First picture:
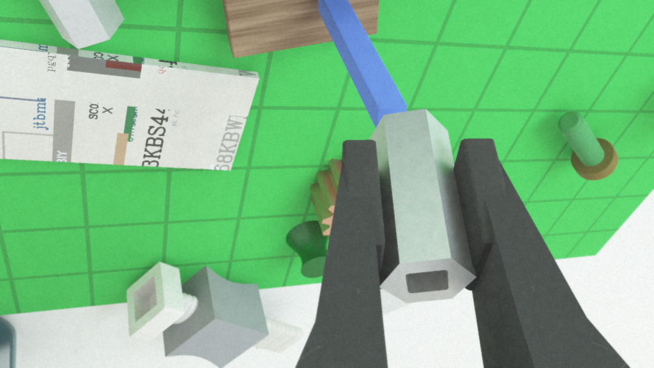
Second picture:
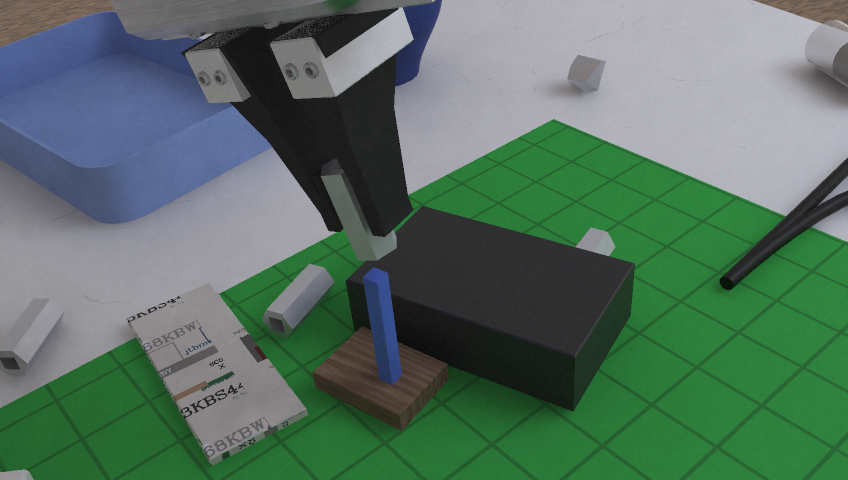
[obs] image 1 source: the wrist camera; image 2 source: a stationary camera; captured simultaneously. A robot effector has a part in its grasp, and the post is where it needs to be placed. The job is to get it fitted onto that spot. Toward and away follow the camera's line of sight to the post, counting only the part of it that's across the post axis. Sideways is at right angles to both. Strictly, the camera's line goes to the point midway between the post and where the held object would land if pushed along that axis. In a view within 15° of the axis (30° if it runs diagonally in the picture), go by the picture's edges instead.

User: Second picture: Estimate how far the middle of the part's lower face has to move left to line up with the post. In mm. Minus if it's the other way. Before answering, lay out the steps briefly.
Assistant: Leading end at (377, 249), post at (375, 275)
Gap along the axis ≈ 8.8 mm
Pushed straight on, it lands at (380, 269)
Its miss has a component of 6.1 px right
Scale that way ≈ 2.95 px/mm
Offset = 6.1 / 2.95 = 2.1 mm
Answer: 2.1
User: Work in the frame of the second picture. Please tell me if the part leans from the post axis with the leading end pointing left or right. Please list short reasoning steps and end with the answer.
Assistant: Leading end at (377, 249)
20 mm back along its center line: (356, 198)
If it were straight, that would be at (370, 199)
The difference has a component of 14.0 px left
At about 3.12 px/mm, that's 14.0 / 3.12 = 4.5 mm
Its back end leans asin(4.5 / 20) = 13° that way, so its leading end points right
Answer: Right
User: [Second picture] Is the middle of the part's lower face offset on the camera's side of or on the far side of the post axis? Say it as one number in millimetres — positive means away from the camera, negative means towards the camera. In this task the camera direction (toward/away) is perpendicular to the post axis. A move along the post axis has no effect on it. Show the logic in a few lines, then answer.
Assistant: The second picture: leading end at (377, 249), post at (375, 275)
The first picture: leading end at (407, 135), post at (391, 118)
Let g be the gap along the axis, d the offset away from the second picture's camera, and s the offset to the right in the second picture
s ≈ 2.0 mm
In the second picture it looks 8.5 mm out along the axis: 0.79 g + 0.61 d = 8.5
In the first picture it looks 4.4 mm out along the axis: 0.73 g - 0.65 d - 0.23 s = 4.4
Solving: g = 8.9 mm, d = 2.5 mm
Answer: 2.5
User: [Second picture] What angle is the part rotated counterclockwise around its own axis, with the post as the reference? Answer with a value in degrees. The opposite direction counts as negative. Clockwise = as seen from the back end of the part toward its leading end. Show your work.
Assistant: Across its leading end, its midline runs from (359, 249) to (395, 248)
Matched to the post, that would run from (361, 247) to (393, 251)
So it's rolled about 10° counterclockwise
Answer: 10
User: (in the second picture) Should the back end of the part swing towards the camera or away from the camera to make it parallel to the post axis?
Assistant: Towards
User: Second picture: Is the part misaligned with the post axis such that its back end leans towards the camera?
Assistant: No
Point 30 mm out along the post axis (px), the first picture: (448, 226)
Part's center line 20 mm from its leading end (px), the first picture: (418, 217)
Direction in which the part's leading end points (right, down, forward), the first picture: [-0.02, -0.78, 0.62]
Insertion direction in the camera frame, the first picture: [-0.27, -0.72, 0.64]
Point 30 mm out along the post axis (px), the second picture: (364, 201)
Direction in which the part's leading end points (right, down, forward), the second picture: [0.32, 0.82, 0.47]
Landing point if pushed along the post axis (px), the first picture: (392, 106)
